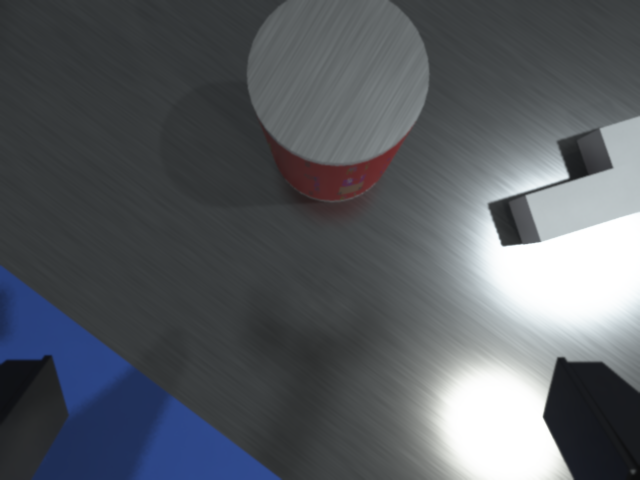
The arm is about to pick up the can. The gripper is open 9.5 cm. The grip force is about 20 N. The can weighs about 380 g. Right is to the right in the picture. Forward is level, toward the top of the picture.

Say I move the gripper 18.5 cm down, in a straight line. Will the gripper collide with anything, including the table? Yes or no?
No

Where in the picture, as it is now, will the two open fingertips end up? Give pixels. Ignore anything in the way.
[228, 314] and [401, 314]

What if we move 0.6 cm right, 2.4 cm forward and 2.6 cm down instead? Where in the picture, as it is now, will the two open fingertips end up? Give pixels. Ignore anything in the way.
[140, 266] and [523, 267]

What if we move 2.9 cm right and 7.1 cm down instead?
[254, 340] and [541, 341]
